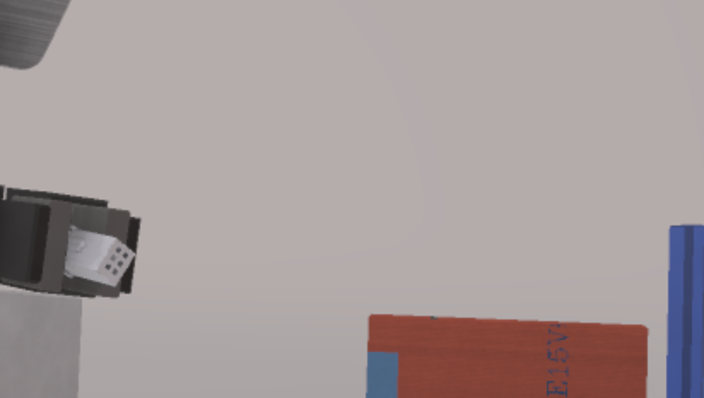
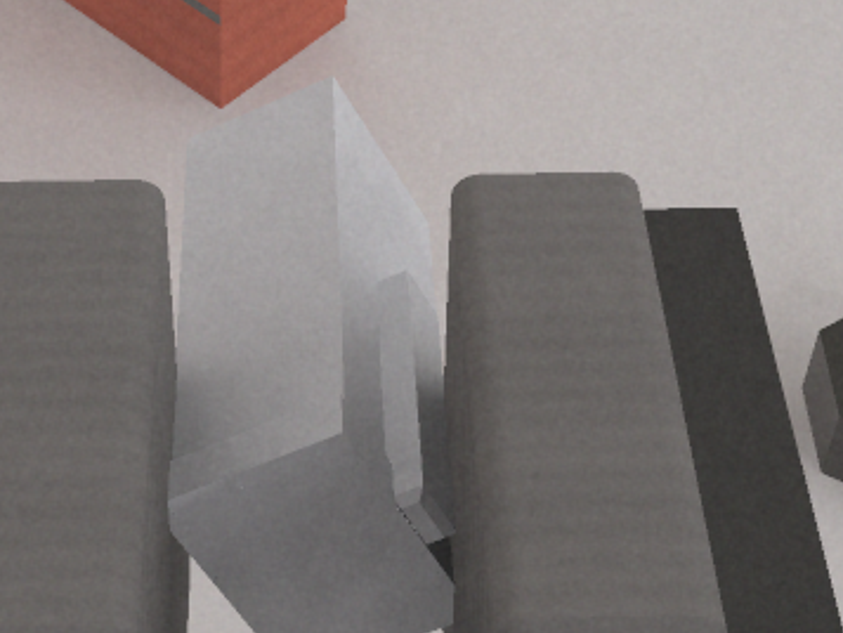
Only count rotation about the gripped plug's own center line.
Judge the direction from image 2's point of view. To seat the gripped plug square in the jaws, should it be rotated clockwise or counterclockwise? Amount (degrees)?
clockwise, 27°

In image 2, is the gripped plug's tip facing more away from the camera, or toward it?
away
